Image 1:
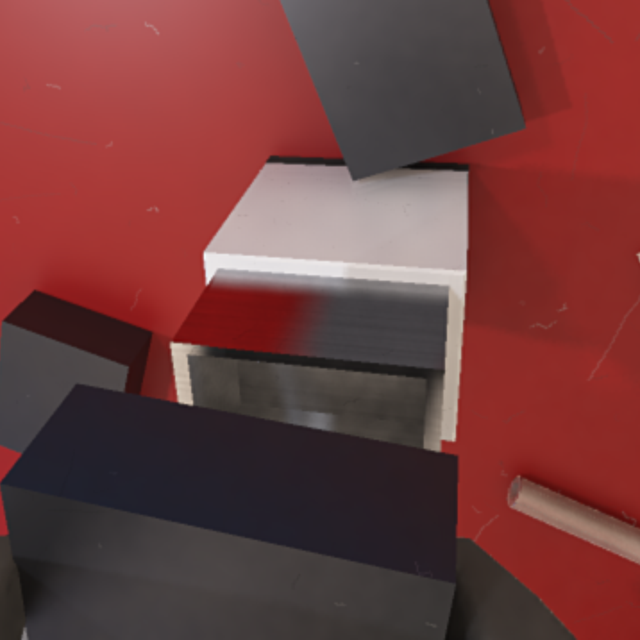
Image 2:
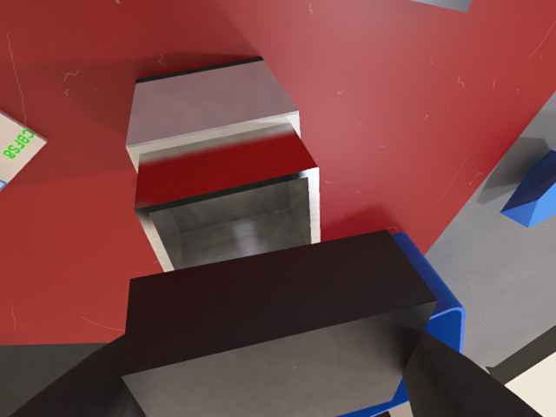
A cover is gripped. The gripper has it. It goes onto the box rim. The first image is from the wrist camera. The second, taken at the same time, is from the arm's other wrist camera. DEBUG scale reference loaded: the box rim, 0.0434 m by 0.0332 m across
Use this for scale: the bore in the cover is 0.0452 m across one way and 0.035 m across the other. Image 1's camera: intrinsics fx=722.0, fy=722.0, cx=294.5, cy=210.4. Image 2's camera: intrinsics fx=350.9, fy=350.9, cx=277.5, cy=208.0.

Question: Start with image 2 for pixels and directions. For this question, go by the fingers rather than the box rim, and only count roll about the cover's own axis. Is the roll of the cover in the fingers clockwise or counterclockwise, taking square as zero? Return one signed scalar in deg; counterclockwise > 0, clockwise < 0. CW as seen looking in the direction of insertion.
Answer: 1
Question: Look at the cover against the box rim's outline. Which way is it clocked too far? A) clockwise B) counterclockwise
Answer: A
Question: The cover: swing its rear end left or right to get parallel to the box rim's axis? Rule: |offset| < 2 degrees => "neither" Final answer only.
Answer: neither
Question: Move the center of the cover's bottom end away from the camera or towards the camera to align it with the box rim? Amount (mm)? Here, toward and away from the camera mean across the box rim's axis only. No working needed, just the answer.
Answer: towards, 3.5 mm
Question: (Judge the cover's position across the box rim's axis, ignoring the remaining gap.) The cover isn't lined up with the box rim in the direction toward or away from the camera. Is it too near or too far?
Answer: Too far
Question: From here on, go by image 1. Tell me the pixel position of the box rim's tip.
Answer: x=305, y=438
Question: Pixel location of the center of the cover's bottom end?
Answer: x=255, y=526
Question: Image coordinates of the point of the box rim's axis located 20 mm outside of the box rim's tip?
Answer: x=276, y=538
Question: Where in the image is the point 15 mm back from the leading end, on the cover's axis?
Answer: x=222, y=628
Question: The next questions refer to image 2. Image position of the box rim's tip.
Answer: x=241, y=237
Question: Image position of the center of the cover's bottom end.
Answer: x=269, y=311
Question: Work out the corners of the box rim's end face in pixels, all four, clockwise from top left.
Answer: x=133, y=209, x=318, y=167, x=320, y=258, x=176, y=296
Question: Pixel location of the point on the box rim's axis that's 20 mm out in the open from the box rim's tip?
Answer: x=256, y=299
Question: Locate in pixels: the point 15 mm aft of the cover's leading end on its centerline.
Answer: x=287, y=376
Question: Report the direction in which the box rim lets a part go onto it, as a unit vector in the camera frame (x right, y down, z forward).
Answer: [-0.24, -0.62, 0.75]
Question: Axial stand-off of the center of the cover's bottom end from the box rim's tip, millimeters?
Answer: 21.5 mm
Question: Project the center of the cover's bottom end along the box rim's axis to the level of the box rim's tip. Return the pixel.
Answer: x=251, y=244
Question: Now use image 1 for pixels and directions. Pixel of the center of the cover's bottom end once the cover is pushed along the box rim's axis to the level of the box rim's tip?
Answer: x=290, y=420
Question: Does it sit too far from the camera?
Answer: No.
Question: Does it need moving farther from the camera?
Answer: Yes.
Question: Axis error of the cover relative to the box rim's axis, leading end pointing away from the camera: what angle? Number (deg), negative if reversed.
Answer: 0
